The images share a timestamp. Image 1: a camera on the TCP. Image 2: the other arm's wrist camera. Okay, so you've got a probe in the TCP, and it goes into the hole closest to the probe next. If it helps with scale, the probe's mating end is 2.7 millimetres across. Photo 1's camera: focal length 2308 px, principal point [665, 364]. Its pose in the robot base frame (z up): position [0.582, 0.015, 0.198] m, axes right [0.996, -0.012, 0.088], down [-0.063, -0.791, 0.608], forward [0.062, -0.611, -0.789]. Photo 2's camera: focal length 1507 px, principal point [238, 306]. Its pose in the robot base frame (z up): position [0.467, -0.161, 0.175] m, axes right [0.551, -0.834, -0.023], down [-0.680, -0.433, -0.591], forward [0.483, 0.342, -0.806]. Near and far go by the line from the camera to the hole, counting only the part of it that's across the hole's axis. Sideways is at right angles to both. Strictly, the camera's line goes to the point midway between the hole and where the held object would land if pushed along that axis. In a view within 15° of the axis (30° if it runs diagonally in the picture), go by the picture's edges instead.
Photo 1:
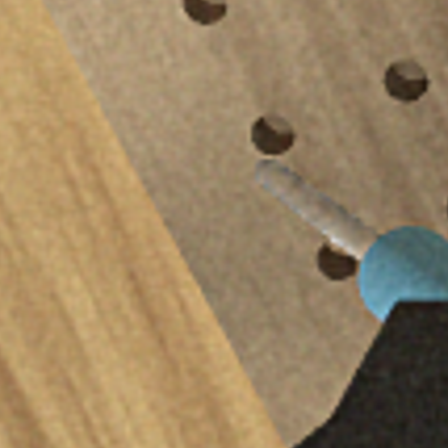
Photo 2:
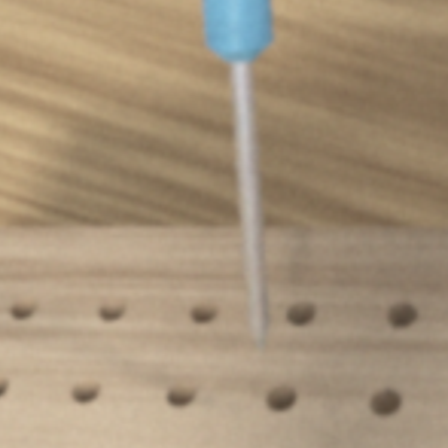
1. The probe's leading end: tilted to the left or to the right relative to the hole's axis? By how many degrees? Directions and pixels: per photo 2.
Left, 15.8 degrees
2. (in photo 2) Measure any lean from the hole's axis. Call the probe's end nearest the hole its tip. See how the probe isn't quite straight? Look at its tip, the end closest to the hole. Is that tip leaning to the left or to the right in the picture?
Left
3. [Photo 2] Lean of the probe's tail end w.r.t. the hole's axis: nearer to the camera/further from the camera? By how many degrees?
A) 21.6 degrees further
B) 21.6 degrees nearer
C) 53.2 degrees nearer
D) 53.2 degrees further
A
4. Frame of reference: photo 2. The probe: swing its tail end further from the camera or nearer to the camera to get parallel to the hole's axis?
Nearer
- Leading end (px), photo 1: [257, 163]
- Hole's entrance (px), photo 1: [272, 135]
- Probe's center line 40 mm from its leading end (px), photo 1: [402, 271]
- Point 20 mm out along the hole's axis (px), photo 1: [237, 211]
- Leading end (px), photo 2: [260, 354]
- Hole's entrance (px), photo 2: [281, 398]
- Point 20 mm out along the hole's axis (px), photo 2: [244, 306]
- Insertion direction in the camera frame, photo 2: [0.25, 0.61, 0.75]
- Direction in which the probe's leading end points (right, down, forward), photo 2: [0.07, 0.90, 0.44]
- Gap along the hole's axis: 9.6 mm
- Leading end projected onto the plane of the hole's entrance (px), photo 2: [277, 396]
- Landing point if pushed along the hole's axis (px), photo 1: [272, 129]
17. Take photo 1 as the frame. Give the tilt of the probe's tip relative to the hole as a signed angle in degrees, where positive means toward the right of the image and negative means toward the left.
-19.7°
